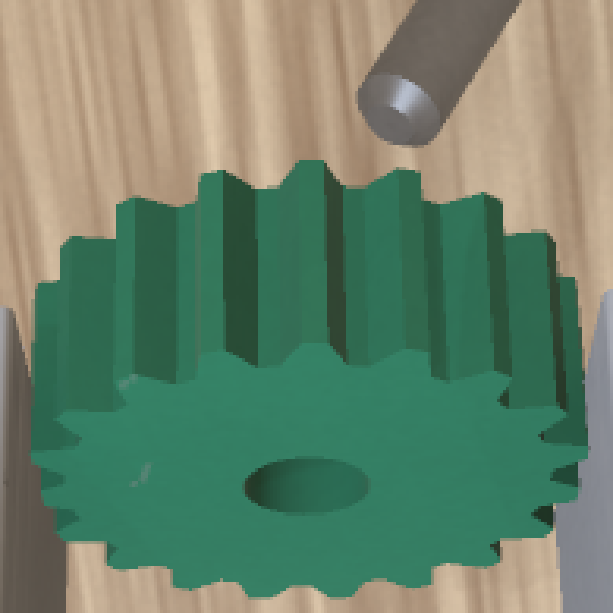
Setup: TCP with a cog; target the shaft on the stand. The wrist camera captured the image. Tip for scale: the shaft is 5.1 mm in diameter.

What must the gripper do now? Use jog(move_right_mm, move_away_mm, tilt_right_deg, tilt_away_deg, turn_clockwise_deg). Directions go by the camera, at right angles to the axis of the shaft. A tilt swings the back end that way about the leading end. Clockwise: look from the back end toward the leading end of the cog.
jog(-1.8, 1.6, -28, 2, 0)
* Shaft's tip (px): [389, 124]
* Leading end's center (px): [303, 321]
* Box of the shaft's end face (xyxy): [366, 104, 412, 144]
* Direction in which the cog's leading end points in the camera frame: [0.00, -0.93, 0.38]
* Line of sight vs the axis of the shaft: 50°
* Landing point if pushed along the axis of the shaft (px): [427, 125]
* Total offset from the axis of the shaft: 2.4 mm
